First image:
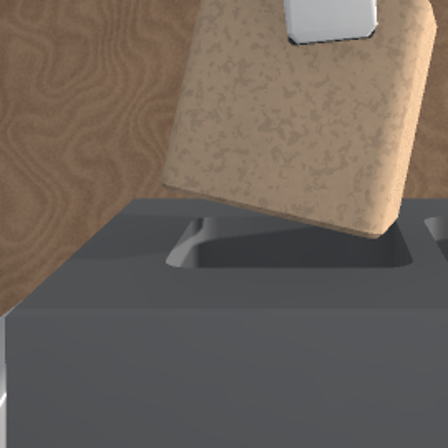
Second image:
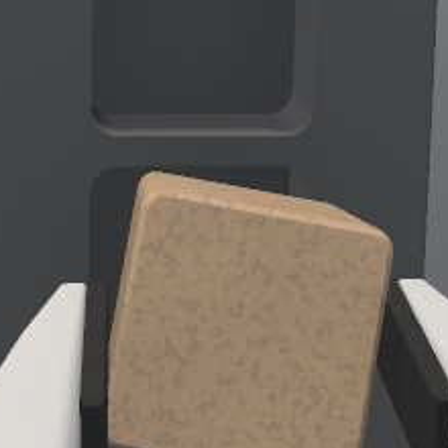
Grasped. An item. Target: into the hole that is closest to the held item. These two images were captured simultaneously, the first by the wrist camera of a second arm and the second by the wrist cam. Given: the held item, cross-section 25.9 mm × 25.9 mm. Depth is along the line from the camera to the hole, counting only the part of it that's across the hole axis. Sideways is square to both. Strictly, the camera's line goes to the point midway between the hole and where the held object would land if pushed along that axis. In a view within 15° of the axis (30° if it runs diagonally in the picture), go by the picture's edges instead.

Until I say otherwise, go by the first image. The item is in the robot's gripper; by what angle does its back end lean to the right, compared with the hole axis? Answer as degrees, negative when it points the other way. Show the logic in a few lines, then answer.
Leading end at [287, 205]
20 mm back along its center line: [320, 46]
If it were straight, that would be at [287, 43]
The difference has a component of 34.1 px to the right
At about 8.1 px/mm, that's 34.1 / 8.1 = 4.2 mm
Its back end leans asin(4.2 / 20) = 12° that way, so its leading end points to the left
Answer: 12

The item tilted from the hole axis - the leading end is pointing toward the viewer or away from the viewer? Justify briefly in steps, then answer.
If it were straight, the item would be seen about 79° from end-on
It's seen about 84° from end-on
Its back end leans 84 - 79 = 5° away from the viewer, so its leading end points toward the viewer
Answer: toward

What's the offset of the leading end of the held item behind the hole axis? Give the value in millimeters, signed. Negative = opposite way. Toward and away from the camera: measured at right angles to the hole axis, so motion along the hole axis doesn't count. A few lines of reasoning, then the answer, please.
The first image: leading end at [287, 205], hole at [291, 239]
The second image: leading end at [225, 291], hole at [199, 273]
Let g be the gap along the axis, d the offset away from the first image's camera, and s the offset to the right in the first image
s ≈ -0.6 mm
In the first image it looks 4.0 mm out along the axis: 0.98 g + 0.22 d = 4.0
In the second image it looks 2.1 mm across the axis (right is positive): -0.94 d + 0.34 s = 2.1
Solving: g = 4.6 mm, d = -2.5 mm
Answer: -2.5

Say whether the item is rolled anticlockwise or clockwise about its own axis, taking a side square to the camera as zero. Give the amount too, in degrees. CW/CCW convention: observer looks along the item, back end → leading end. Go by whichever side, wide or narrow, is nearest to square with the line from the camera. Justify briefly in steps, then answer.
Across its leading end, its midline runs from [192, 183] to [385, 228]
Square to the camera, that would run from [189, 184] to [385, 226]
So it's rolled about 10° clockwise
Answer: 10° clockwise

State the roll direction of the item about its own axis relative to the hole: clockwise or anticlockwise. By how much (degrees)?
10° clockwise

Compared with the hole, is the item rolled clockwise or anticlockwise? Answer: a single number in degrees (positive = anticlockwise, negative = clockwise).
-10

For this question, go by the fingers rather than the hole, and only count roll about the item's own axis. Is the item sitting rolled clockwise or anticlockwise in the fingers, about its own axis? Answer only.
clockwise
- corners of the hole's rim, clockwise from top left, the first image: [194, 216], [394, 216], [416, 267], [160, 267]
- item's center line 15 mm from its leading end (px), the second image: [237, 315]
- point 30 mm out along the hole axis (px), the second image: [242, 383]
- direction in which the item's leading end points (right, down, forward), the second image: [-0.01, 0.09, 1.00]
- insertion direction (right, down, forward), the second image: [-0.08, -0.12, 0.99]
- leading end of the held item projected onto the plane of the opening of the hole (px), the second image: [218, 277]
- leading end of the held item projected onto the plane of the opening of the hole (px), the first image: [287, 243]

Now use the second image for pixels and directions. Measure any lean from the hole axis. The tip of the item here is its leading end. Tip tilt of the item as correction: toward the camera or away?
As correction, the tip should be tilted 13° toward the camera.

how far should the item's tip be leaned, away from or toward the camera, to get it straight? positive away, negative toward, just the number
-13°

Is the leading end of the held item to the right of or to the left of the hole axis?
right

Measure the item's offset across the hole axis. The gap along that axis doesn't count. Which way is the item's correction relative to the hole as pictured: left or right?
Left
